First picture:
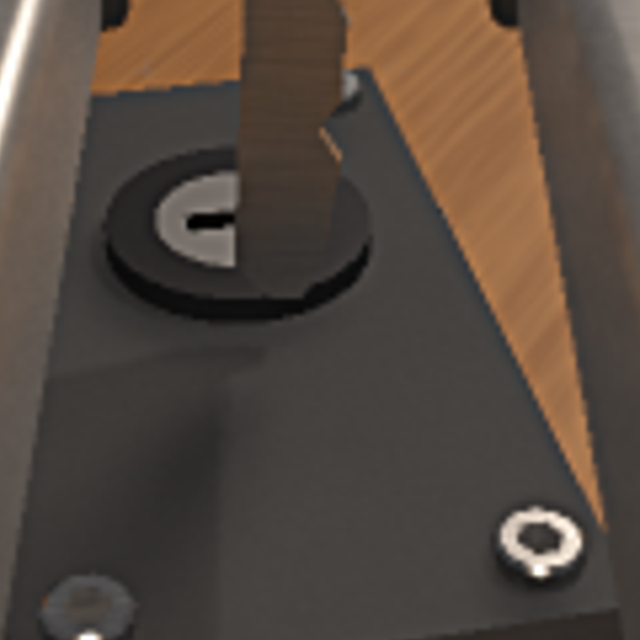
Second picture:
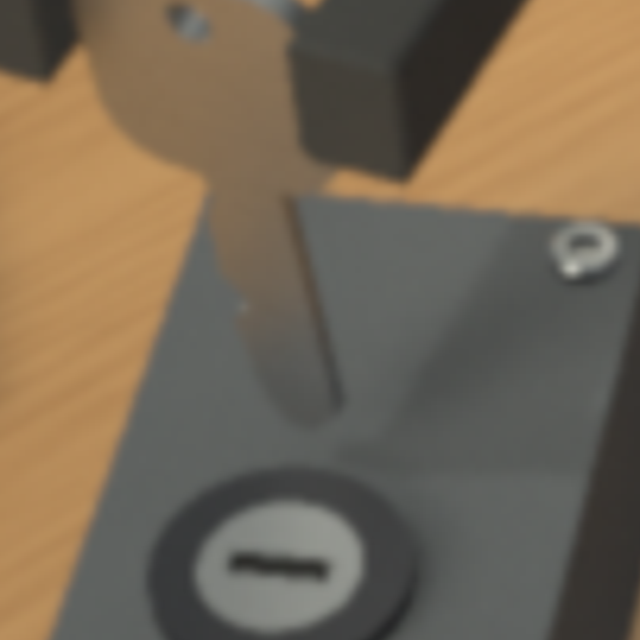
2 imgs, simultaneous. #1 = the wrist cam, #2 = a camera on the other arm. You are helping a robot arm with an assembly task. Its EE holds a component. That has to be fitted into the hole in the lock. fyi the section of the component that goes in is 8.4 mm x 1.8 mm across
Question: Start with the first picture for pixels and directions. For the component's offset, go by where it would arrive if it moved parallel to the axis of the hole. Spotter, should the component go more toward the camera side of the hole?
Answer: No
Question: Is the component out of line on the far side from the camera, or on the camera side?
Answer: On the camera side, 14.4 mm.
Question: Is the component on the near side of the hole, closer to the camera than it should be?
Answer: Yes
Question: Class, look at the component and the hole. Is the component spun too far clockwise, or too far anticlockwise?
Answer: clockwise
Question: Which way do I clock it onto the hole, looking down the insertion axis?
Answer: Counterclockwise
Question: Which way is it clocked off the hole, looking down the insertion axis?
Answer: Clockwise
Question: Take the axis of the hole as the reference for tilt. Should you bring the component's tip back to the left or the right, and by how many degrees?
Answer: The right, 2°
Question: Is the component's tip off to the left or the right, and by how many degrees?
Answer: The left, 2°
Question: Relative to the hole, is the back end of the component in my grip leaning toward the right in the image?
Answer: Yes
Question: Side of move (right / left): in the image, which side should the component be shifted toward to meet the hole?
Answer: Left
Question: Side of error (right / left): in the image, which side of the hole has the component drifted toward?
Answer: Right
